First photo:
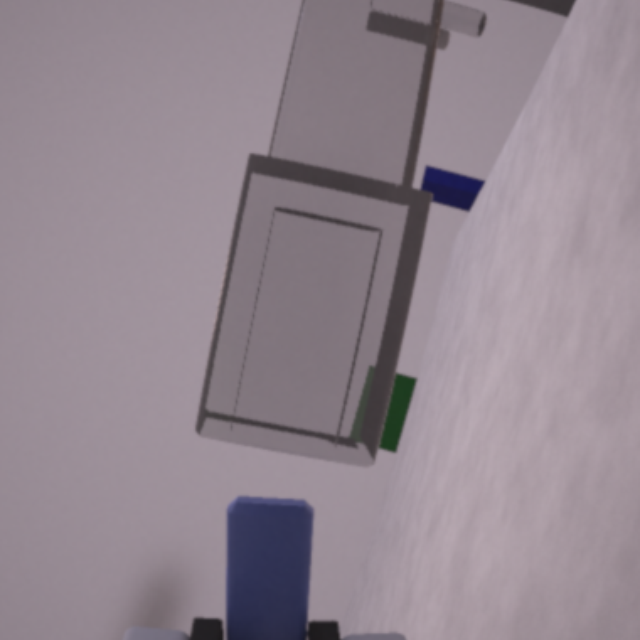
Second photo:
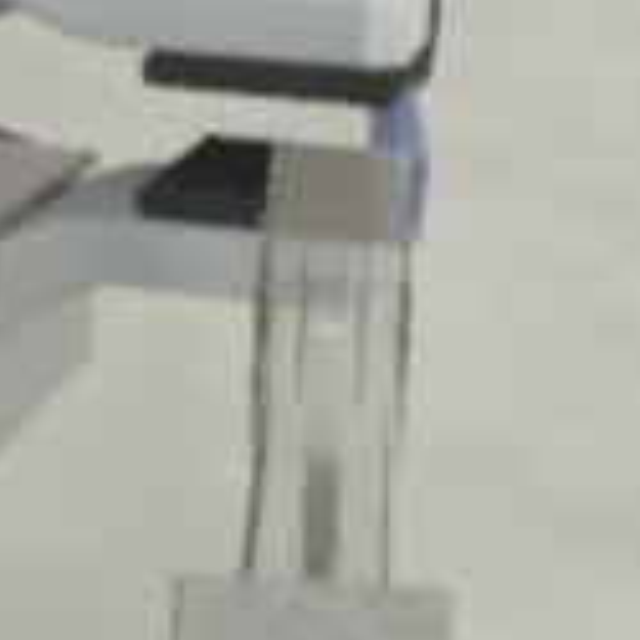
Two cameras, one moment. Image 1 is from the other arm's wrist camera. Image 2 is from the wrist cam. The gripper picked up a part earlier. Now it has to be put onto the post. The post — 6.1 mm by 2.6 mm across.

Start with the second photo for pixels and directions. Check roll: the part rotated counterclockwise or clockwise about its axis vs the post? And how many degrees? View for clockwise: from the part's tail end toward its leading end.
counterclockwise, 5°
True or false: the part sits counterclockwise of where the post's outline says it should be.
True.
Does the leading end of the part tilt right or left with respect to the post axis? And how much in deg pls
right, 1°
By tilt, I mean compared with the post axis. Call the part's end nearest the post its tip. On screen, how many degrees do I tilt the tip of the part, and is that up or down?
9°, down
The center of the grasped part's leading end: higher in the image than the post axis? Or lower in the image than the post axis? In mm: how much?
lower, 0.4 mm
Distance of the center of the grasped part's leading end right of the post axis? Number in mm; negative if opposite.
-3.7
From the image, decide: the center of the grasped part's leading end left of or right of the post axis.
left
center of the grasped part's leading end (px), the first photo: (283, 438)
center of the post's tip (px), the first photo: (270, 500)
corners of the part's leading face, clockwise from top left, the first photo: (205, 409), (357, 438), (374, 470), (192, 436)
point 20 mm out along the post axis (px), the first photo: (281, 208)
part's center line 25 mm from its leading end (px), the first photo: (363, 46)
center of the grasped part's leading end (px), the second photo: (337, 233)
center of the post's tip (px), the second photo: (403, 200)
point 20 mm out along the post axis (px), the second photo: (417, 309)
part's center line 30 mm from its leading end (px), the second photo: (318, 552)
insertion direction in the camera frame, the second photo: [0.02, -0.14, 0.99]
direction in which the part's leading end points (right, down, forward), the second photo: [0.04, -0.30, 0.95]
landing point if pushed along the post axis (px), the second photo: (338, 207)
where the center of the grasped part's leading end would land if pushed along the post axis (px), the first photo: (280, 521)
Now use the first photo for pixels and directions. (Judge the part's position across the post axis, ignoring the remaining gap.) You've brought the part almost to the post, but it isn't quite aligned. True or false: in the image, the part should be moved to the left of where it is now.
True
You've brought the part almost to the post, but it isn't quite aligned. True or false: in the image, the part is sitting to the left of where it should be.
False
